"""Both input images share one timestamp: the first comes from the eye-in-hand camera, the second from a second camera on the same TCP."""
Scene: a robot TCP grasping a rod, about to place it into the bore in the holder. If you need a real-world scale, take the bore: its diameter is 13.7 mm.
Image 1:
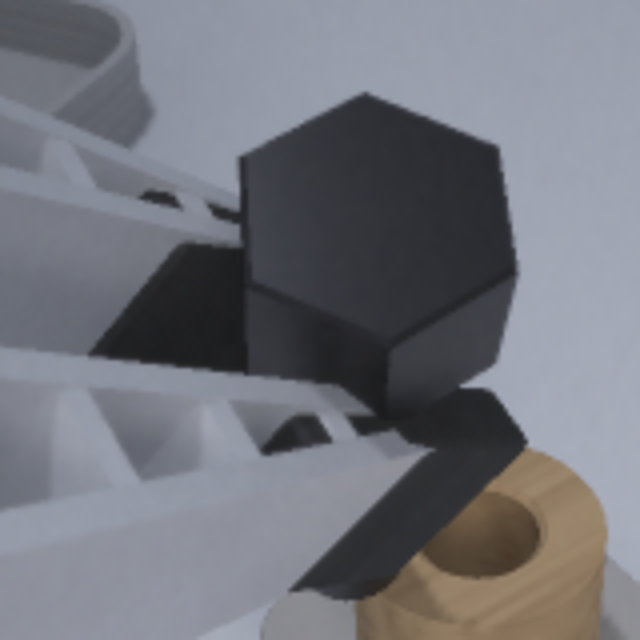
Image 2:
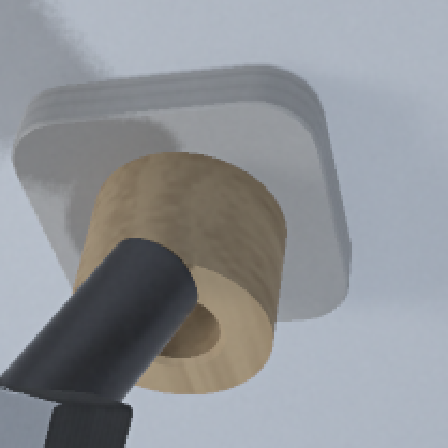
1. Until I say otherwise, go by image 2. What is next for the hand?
Swing the rod's tail end 22° right, pivoting on its tip. Shift the rod 3.0 mm right and 15.2 mm farther from the camera. Then guide it straight in.
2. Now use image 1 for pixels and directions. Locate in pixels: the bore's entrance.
(478, 527)
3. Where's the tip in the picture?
(347, 549)
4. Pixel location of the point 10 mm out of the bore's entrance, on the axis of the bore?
(478, 461)
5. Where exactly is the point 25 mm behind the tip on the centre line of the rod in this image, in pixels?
(354, 445)
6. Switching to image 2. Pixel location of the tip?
(159, 272)
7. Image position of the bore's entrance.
(170, 331)
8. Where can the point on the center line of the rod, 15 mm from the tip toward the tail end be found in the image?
(95, 349)
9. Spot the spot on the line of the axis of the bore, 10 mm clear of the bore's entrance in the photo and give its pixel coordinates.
(159, 388)
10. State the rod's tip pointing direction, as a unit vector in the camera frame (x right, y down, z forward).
[0.45, -0.69, 0.56]
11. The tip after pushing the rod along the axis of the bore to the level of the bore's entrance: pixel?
(163, 253)
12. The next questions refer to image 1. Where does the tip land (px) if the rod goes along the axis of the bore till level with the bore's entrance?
(348, 571)
